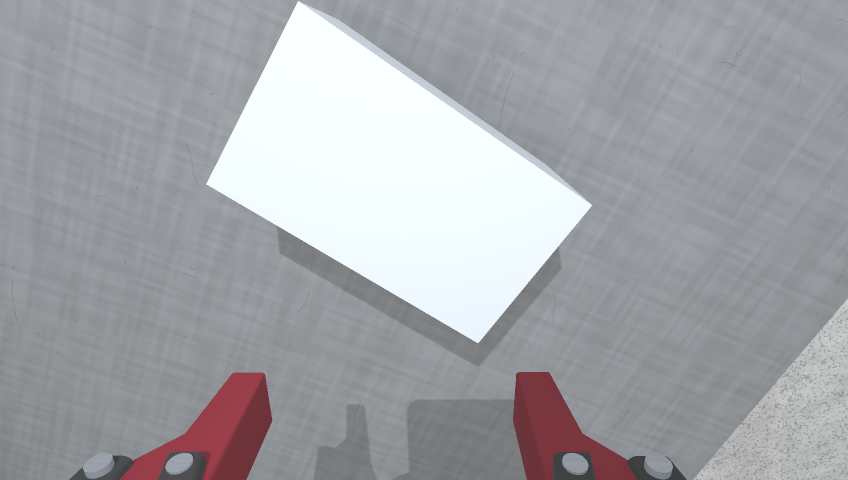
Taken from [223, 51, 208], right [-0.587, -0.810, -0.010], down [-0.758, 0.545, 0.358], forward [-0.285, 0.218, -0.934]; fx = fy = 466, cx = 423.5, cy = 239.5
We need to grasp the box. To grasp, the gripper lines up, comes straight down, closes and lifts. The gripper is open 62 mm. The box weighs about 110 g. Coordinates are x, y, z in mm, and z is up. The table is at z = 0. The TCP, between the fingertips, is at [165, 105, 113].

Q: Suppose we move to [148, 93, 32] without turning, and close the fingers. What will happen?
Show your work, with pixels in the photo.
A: Open fingertips: [378, 279] and [526, 278]
Their height above the table: 32 mm
Way in: clear.
The fingers overlap it by 31 mm from their tips.
They meet a corner or a slope.
That's too steep for friction to hold.
Answer: It slips out as the fingers close.

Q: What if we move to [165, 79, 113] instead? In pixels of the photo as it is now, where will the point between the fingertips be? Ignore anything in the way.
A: [476, 347]

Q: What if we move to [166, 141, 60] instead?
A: [323, 346]

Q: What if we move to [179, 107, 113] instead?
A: [348, 364]

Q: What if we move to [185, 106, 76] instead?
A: [357, 278]

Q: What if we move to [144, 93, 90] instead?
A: [467, 374]

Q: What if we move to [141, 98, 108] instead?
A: [464, 431]

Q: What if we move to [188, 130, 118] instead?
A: [245, 396]
